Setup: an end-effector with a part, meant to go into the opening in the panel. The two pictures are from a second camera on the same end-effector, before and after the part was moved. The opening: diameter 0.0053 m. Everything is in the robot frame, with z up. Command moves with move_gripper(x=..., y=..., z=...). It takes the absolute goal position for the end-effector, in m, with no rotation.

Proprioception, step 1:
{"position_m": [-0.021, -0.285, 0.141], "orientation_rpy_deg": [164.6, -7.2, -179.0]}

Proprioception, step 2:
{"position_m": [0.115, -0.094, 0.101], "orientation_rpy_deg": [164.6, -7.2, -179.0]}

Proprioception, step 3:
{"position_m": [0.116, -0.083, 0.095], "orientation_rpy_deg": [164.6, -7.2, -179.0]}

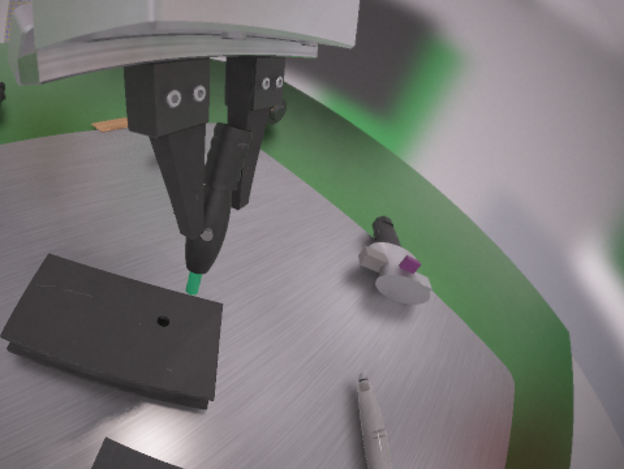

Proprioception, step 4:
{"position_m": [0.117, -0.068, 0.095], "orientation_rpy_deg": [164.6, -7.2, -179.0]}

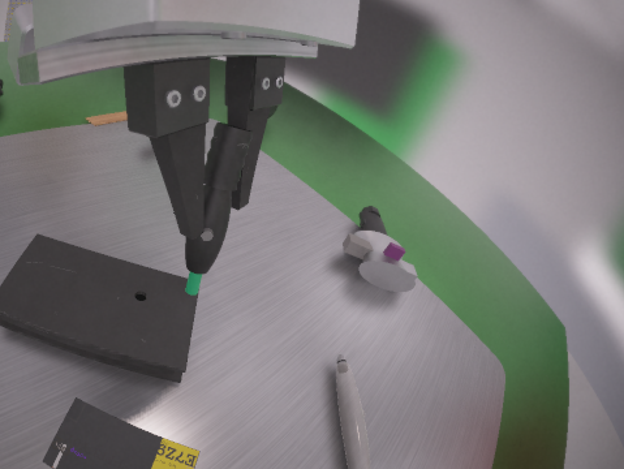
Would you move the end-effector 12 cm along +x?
move_gripper(x=0.237, y=-0.068, z=0.095)
